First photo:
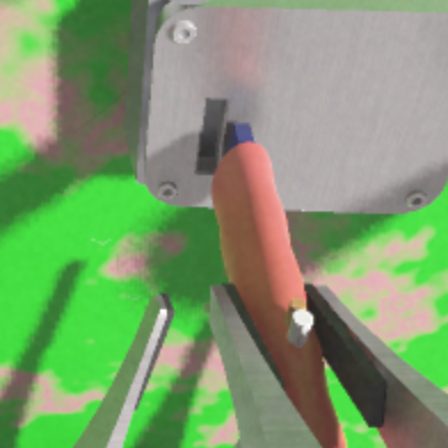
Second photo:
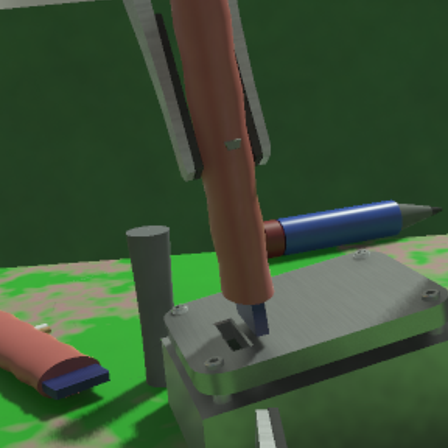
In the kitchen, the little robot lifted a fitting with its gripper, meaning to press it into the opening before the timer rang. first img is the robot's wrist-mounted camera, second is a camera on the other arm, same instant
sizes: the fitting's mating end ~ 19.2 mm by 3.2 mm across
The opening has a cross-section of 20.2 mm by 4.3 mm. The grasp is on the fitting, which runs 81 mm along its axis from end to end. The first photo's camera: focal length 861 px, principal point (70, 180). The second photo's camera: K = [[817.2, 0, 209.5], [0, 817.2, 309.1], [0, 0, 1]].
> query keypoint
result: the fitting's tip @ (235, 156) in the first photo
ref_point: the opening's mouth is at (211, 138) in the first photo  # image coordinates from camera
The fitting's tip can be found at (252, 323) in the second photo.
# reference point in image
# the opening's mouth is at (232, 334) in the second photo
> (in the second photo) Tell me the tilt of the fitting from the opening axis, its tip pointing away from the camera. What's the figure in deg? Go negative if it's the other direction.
-1

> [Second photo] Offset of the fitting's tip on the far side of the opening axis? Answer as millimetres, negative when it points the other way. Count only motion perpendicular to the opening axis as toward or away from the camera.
-1.9

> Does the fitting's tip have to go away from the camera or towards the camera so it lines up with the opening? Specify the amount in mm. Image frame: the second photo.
1.9 mm away

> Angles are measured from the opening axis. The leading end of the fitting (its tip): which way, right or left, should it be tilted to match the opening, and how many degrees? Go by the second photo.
Right, 3°

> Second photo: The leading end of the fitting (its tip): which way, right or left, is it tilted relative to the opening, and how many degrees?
Left, 3°
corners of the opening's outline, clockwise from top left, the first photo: (206, 100), (226, 101), (216, 173), (196, 172)
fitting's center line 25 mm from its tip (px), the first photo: (253, 238)
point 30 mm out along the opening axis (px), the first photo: (222, 236)
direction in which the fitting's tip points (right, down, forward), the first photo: [0.00, -0.67, 0.75]
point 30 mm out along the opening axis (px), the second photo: (205, 222)
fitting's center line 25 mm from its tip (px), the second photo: (236, 228)
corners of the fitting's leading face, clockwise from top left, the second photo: (238, 313), (249, 310), (268, 334), (256, 337)
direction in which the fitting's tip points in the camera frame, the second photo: [0.17, 0.92, 0.34]
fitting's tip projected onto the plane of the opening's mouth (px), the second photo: (254, 331)
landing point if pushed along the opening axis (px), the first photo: (234, 149)
